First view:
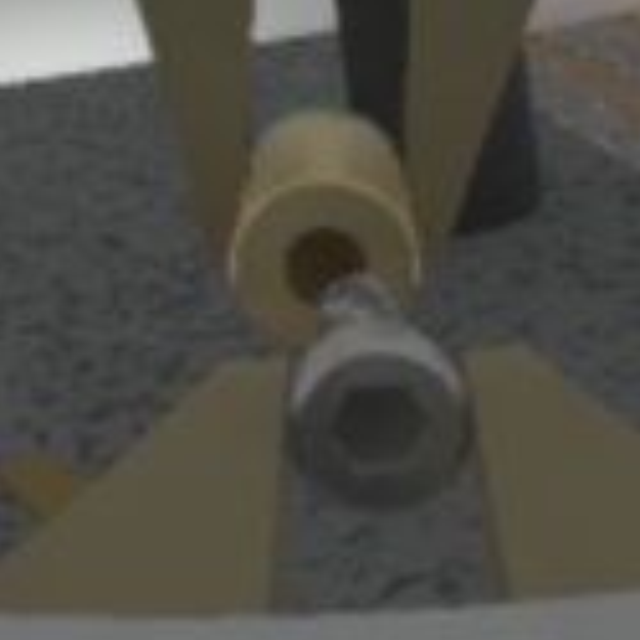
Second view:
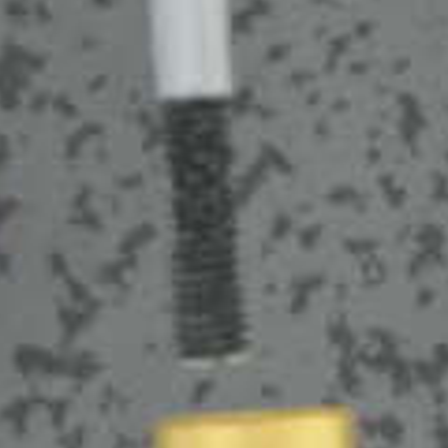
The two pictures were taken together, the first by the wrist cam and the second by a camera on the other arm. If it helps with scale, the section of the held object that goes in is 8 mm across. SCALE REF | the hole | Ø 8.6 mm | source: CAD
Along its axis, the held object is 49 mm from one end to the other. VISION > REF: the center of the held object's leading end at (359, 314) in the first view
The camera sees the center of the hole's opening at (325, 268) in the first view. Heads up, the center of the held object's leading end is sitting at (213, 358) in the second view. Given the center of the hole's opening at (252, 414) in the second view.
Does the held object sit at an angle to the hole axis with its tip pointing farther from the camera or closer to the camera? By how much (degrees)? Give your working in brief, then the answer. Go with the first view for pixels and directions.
If it were straight, the held object would be seen about 19° from end-on
It's seen about 9° from end-on
Its rear end leans 19 - 9 = 10° closer to the camera, so its tip points farther from the camera
Final answer: Farther, 10°
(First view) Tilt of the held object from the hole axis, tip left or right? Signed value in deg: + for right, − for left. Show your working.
Tip at (359, 314)
30 mm back along its center line: (370, 375)
If it were straight, that would be at (367, 434)
The difference has a component of 5.0 px right
At about 12.99 px/mm, that's 5.0 / 12.99 = 0.4 mm
Its rear end leans asin(0.4 / 30) = 1° that way, so its tip points left
Final answer: -1
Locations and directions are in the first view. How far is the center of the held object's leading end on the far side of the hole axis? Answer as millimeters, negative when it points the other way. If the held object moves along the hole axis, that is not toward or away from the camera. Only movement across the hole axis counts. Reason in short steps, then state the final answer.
The first view: tip at (359, 314), hole at (325, 268)
The second view: tip at (213, 358), hole at (252, 414)
Let g be the gap along the axis, d the offset away from the first view's camera, and s the offset to the right in the first view
s ≈ 3.2 mm
In the first view it looks 4.5 mm out along the axis: 0.29 g + 0.96 d - 0.03 s = 4.5
In the second view it looks 5.5 mm out along the axis: 1.0 g + 0.04 d = 5.5
Solving: g = 5.4 mm, d = 3.2 mm
Final answer: 3.2
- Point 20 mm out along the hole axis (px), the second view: (238, 200)
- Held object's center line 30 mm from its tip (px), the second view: (191, 43)
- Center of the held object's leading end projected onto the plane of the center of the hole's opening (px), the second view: (217, 415)
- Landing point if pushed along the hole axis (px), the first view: (358, 297)
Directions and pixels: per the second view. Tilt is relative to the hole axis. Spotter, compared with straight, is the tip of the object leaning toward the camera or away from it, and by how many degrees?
Away from the camera, 9°
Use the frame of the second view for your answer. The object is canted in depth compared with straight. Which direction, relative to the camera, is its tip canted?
Away from the camera
